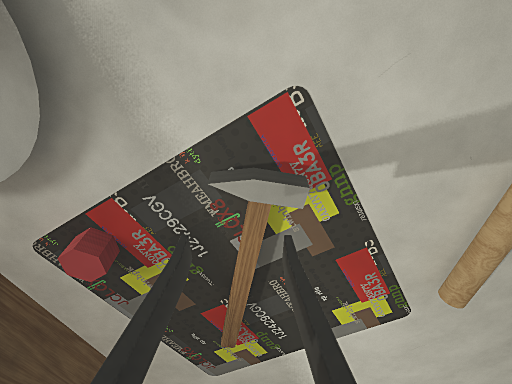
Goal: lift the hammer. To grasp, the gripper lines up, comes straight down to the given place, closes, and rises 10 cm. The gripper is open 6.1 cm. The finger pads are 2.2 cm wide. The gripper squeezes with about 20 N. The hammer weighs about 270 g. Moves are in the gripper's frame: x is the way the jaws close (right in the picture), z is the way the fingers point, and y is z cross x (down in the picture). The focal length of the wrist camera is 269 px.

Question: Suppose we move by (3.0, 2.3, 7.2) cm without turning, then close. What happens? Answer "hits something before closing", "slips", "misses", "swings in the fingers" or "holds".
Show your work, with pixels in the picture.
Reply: Open fingertips: (240, 211) and (306, 211)
Their height above the table: 0.5 cm
Way in: clear.
The fingers overlap it by 1.1 cm from their tips.
Width at the pads: 1.9 cm
Once gripped, the pads press on it head-on.
Weight: about 270 g
Center of mass: (261, 205), 1.1 cm horizontally from the middle of where it's gripped
The pads can hold that.
Answer: holds

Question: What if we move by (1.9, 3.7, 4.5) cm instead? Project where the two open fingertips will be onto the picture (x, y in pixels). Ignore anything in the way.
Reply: (227, 243) and (296, 243)

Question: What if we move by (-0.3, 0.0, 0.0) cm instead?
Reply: (186, 246) and (278, 247)
